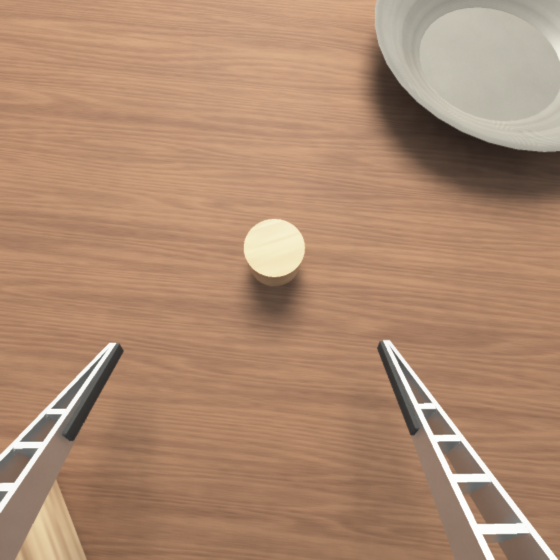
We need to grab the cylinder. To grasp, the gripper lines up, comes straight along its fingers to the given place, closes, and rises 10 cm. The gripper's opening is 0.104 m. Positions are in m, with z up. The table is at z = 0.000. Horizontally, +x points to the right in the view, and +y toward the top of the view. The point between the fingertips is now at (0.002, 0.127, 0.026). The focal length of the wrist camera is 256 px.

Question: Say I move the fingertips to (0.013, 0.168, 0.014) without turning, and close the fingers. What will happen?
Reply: It's held firmly, and lifts cleanly.

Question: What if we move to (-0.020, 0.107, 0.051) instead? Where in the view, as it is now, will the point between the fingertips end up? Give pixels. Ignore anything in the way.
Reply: (164, 418)

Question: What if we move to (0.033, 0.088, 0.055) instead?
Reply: (352, 498)
